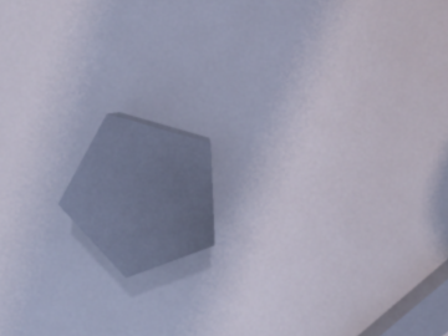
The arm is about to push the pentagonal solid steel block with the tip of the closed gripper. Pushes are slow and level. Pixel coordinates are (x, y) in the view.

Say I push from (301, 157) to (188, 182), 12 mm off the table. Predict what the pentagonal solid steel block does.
It slides along with almost no turn.
